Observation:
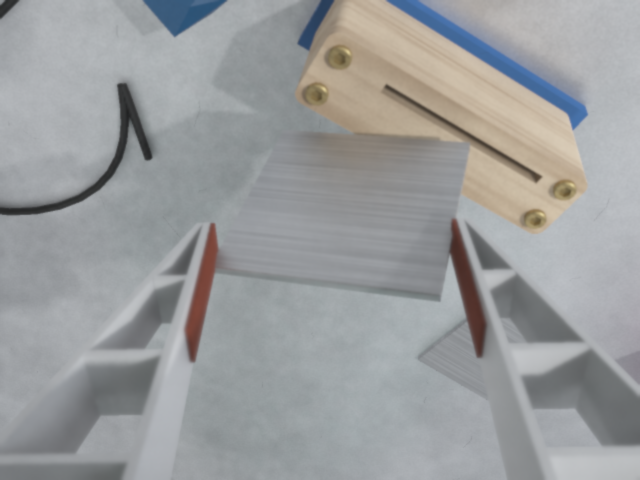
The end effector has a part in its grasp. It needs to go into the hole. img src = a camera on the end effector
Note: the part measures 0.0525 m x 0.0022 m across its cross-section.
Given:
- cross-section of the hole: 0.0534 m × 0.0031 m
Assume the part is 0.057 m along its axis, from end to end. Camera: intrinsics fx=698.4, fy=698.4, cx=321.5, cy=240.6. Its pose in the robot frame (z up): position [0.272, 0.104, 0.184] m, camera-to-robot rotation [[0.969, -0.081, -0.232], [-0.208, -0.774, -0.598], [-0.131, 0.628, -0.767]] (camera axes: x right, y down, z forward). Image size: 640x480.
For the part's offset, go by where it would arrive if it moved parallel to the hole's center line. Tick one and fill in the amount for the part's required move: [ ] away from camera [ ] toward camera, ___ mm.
Away from camera, 1 mm

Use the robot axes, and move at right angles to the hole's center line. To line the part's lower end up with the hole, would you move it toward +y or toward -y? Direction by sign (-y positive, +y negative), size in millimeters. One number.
5

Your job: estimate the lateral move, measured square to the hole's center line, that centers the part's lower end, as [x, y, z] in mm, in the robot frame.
[24.1, -5.5, 0.0]

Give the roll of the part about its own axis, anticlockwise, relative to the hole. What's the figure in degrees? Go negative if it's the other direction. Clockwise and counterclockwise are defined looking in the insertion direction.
34.1

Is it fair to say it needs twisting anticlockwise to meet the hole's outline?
No

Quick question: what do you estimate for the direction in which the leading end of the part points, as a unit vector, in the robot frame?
[0.14, 0.04, -0.99]

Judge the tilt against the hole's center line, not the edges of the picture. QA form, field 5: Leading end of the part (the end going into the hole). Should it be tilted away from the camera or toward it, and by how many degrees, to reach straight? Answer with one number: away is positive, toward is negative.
3.7°

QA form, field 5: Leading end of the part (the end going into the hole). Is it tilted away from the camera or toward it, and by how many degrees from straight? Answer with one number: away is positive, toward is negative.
-3.7°
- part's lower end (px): (374, 138)
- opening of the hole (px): (463, 135)
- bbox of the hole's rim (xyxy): [380, 83, 543, 183]
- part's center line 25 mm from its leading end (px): (353, 194)
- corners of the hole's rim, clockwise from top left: (386, 83), (543, 176), (536, 183), (380, 92)
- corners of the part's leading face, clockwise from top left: (284, 129), (469, 142), (469, 148), (285, 135)
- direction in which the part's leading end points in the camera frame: [0.26, -0.66, 0.70]
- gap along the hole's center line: 6 mm
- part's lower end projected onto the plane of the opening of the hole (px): (375, 128)
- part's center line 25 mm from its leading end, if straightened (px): (366, 190)
